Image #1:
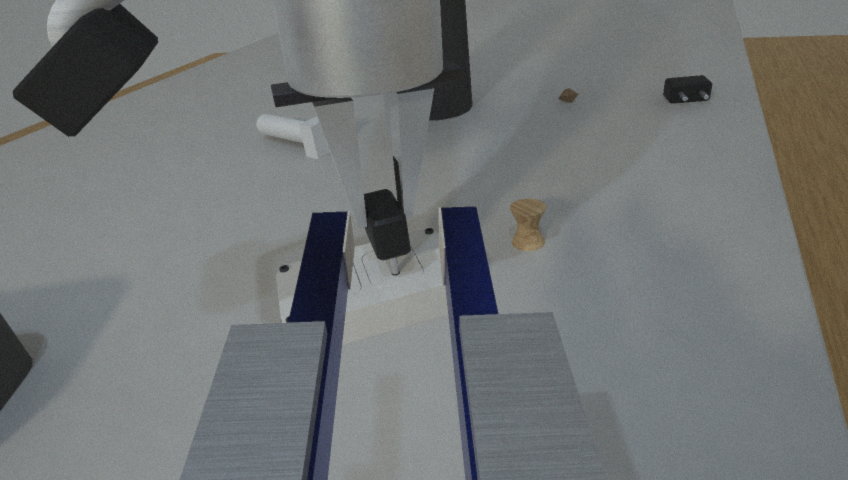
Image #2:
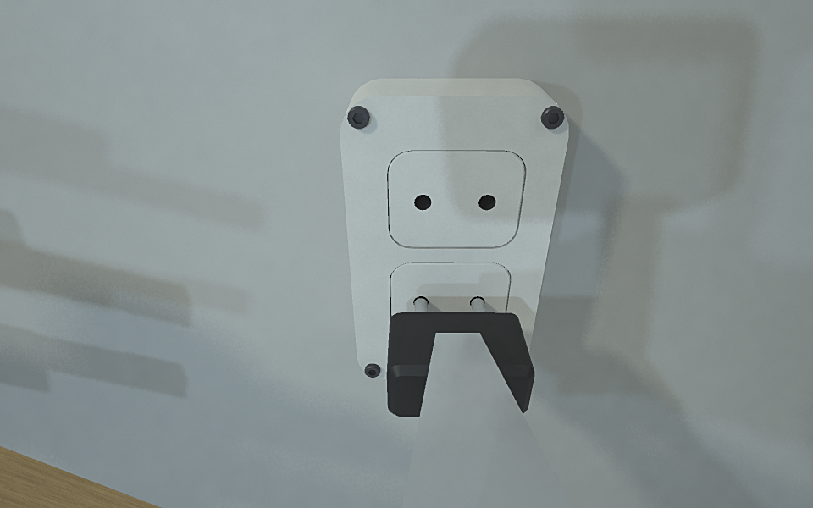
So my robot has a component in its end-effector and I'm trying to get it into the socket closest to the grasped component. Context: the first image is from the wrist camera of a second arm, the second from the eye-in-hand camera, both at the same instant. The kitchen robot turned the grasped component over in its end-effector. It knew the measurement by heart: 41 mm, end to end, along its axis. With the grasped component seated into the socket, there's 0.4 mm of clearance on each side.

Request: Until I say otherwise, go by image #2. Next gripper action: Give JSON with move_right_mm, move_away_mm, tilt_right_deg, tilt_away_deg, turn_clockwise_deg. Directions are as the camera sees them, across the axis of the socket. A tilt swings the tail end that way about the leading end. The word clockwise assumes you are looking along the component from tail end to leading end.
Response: {"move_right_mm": 0.0, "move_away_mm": 0.0, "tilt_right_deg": 0, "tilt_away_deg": 0, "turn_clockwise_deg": 0}
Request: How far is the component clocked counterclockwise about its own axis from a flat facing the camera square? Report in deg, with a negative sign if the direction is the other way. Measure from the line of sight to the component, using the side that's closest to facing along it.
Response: -8
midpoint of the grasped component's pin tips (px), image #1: [391, 264]
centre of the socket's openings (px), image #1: [391, 264]
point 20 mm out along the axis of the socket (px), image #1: [386, 235]
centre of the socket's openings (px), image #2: [449, 302]
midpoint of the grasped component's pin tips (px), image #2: [449, 302]
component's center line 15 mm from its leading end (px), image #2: [452, 332]
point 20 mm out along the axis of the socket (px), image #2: [453, 343]
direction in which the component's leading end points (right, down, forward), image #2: [0.00, -0.54, 0.84]
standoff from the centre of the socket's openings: 0.1 mm
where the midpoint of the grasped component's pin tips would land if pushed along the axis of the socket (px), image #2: [449, 302]
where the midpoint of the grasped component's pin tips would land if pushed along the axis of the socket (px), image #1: [391, 264]
